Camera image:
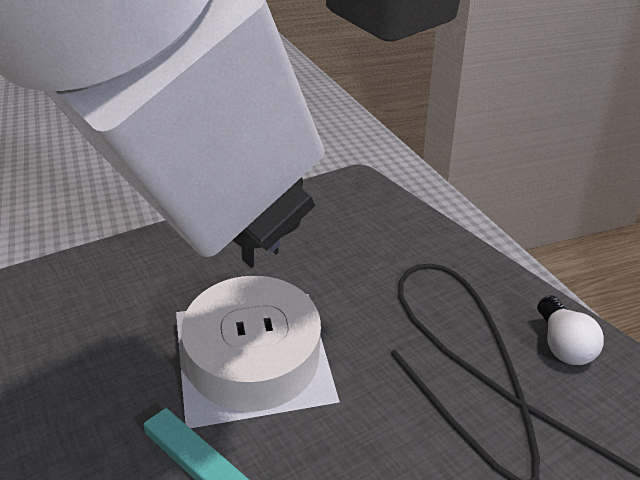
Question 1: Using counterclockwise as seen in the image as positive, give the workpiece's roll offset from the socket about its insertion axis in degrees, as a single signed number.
28

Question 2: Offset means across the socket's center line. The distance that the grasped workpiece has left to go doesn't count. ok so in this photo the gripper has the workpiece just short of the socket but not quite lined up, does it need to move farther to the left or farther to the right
farther to the left

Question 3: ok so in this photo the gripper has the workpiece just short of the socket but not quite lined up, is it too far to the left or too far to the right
too far to the right
